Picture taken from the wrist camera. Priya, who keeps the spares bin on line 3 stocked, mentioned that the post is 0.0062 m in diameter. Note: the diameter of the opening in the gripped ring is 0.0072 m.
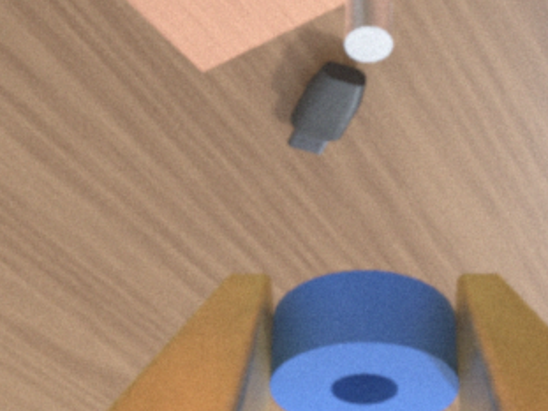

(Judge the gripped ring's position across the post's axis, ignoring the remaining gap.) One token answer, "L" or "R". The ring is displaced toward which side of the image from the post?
L

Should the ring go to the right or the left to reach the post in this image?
The right

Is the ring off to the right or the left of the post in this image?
The left
